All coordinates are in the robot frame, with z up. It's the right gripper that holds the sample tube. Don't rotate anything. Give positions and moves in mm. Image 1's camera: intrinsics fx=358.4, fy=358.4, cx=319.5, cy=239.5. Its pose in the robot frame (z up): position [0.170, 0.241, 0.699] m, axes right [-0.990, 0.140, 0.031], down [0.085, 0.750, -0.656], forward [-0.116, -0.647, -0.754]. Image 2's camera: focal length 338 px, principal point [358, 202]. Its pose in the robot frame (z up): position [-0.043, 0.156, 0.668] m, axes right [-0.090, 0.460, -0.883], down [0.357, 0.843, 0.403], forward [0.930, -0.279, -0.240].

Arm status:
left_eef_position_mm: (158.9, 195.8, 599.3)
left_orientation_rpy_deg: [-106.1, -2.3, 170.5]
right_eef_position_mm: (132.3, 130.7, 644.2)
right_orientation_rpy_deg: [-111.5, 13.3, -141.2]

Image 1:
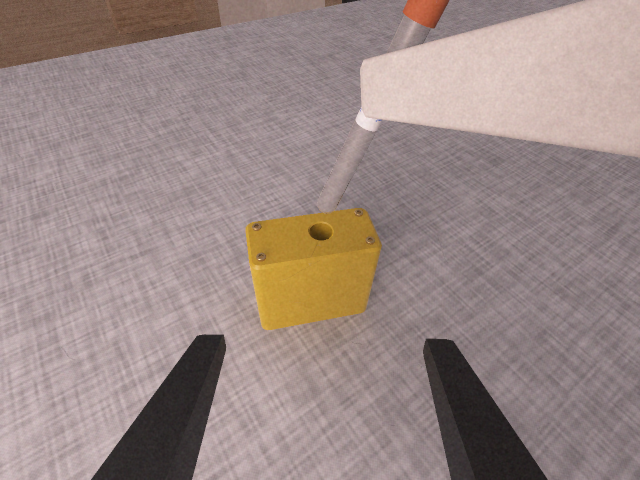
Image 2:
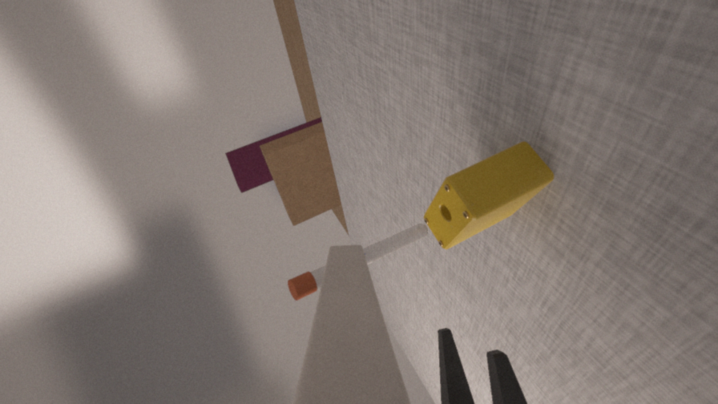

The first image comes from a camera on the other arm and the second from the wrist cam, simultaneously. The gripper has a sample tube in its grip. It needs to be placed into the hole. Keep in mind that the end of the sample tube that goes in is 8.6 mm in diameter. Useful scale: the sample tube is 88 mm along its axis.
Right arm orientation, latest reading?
[-111.5, 13.3, -141.2]
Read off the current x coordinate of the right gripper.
132.3 mm
